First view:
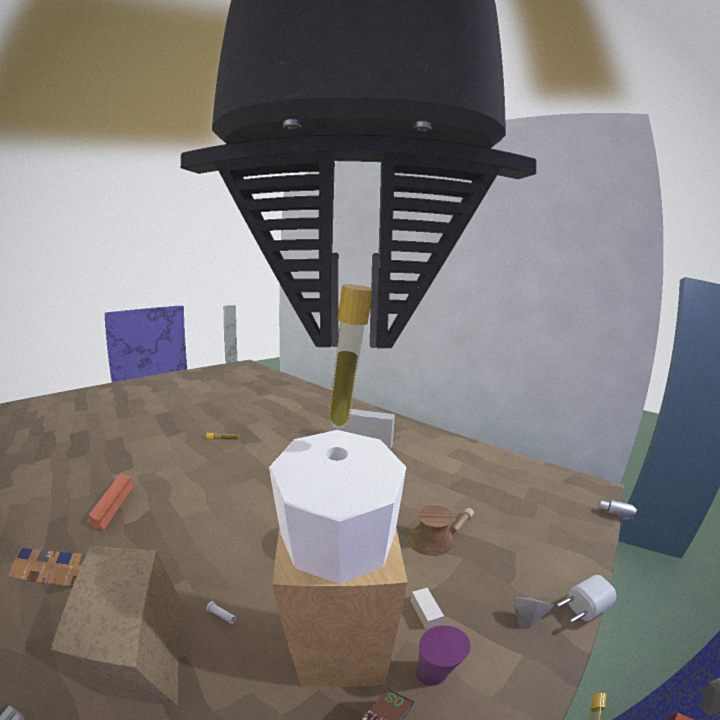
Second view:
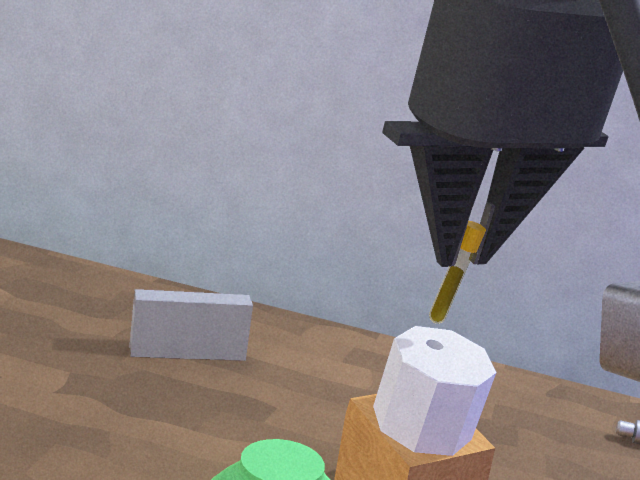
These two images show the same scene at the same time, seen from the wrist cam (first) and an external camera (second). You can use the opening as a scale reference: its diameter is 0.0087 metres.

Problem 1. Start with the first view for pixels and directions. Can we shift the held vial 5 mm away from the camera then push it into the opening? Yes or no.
No. That move goes the wrong way. Tilt the held vial's rear end 6 deg left, pivoting on its tip. Move the held vial 5 mm toward the camera. Then push it straight in.

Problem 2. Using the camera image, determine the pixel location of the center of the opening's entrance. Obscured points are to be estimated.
(336,453)

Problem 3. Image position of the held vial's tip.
(338,425)

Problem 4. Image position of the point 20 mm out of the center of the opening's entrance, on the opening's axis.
(337,409)

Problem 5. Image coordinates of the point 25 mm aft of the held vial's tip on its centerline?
(346,366)

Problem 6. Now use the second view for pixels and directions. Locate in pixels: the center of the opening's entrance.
(434,344)

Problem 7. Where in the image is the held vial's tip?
(434,322)

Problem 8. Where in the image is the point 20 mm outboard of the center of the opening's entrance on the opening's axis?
(446,309)

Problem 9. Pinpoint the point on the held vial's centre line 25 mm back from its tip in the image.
(453,277)

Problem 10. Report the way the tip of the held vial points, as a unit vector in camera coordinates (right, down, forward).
[-0.31, 0.87, 0.39]

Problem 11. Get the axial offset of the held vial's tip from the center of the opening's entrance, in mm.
10 mm

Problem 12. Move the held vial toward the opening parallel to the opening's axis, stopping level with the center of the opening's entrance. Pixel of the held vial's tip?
(429,338)

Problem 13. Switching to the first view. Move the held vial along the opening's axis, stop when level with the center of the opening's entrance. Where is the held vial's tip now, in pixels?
(337,445)

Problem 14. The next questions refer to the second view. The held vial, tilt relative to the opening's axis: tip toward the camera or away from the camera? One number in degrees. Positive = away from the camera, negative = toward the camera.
-4

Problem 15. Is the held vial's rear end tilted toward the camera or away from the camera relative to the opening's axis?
away

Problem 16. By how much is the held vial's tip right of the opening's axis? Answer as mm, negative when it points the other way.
-3

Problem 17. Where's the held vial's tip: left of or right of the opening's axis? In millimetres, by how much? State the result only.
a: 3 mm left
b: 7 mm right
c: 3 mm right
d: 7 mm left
a

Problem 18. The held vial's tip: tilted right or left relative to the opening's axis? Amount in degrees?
left, 5 deg

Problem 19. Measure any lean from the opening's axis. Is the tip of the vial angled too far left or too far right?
Too far left
